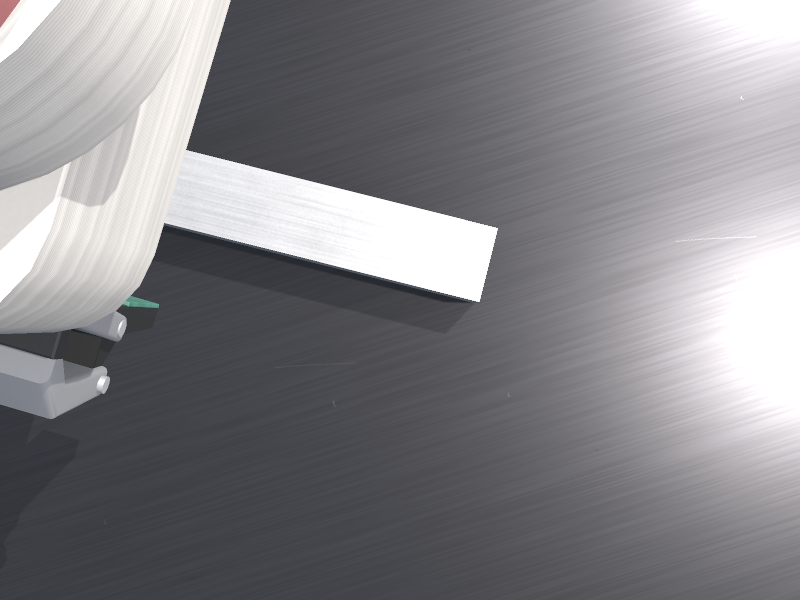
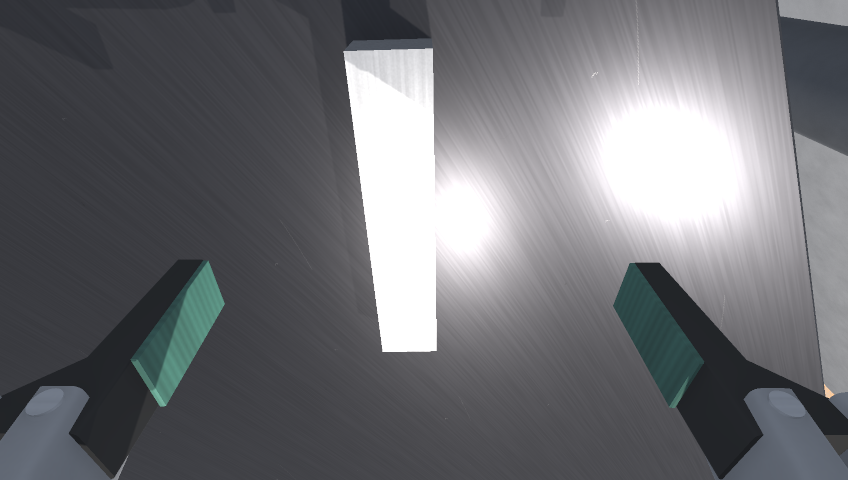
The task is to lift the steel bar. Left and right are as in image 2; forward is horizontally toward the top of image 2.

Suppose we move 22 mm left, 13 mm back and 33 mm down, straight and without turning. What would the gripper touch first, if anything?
Nothing

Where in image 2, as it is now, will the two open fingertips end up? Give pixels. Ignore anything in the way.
[203, 246] and [503, 248]
